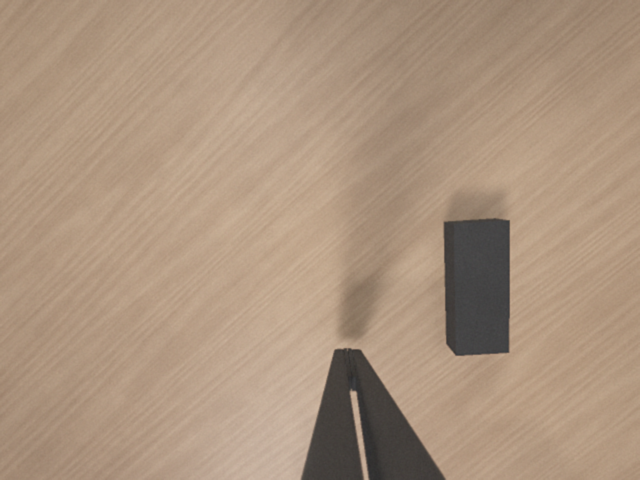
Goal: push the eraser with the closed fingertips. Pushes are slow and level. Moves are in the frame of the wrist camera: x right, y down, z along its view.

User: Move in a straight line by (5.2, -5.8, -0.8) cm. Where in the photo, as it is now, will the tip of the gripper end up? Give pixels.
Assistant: (486, 207)

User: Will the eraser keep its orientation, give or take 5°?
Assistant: No
